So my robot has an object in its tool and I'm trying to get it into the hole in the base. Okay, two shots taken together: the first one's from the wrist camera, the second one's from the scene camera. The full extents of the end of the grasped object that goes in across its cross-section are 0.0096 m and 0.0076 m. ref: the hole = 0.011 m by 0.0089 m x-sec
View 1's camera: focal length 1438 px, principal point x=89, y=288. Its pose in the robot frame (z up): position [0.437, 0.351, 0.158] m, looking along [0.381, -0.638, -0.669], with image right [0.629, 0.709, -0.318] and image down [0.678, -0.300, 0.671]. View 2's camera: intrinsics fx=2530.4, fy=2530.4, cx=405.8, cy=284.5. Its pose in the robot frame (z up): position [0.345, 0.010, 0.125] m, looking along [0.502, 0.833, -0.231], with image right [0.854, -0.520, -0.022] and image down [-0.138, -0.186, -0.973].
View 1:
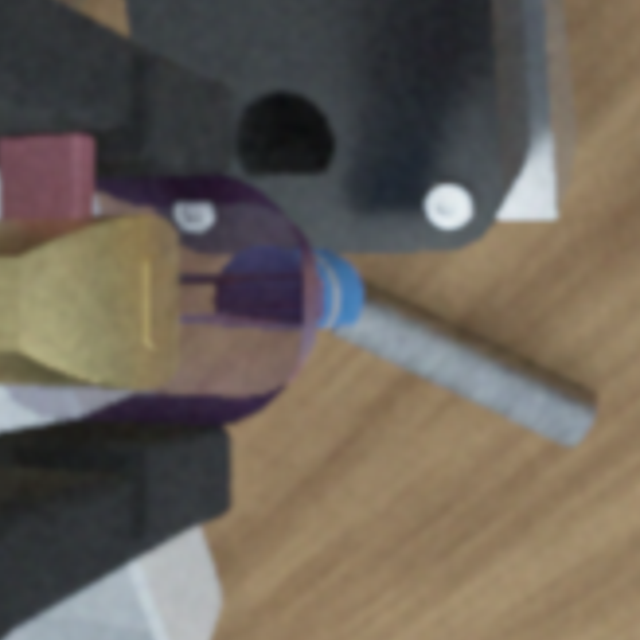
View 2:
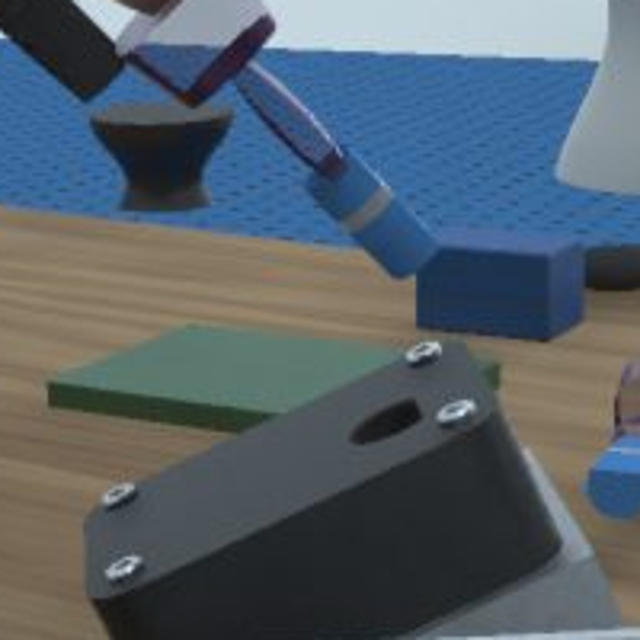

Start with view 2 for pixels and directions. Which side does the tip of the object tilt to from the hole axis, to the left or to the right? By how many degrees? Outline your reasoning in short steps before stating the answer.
Tip at x=421, y=254
30 mm back along its center line: x=255, y=86
If it were straight, that would be at x=323, y=39
The difference has a component of 81.1 px to the left
At about 8.14 px/mm, that's 81.1 / 8.14 = 10.0 mm
Its rear end leans asin(10.0 / 30) = 19° that way, so its tip points to the right
=> 19° right

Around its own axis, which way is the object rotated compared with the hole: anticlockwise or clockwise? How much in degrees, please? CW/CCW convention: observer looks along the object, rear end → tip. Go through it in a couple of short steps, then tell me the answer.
Across its tip, its midline runs from x=401, y=273 to x=442, y=234
Matched to the hole, that would run from x=401, y=273 to x=442, y=234
So it's rolled about 0°
=> 0°

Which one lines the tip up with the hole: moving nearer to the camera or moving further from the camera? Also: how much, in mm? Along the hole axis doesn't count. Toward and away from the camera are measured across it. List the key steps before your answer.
View 2: tip at x=421, y=254, hole at x=391, y=420
View 1: tip at x=317, y=297, hole at x=283, y=142
Let g be the gap along the axis, d the offset away from view 2's camera, and s the offset to the right in view 2
s ≈ 12.2 mm
In view 2 it looks 17.3 mm out along the axis: 0.95 g + 0.3 d - 0.01 s = 17.3
In view 1 it looks 7.3 mm out along the axis: 0.37 g - 0.74 d + 0.55 s = 7.3
Solving: g = 16.1 mm, d = 7.2 mm
=> 7.2 mm nearer
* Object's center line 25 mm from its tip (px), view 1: x=230, y=298
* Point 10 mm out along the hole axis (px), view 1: x=255, y=166
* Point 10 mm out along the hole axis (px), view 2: x=359, y=350
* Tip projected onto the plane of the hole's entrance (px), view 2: x=472, y=363
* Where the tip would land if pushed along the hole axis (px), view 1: x=356, y=248
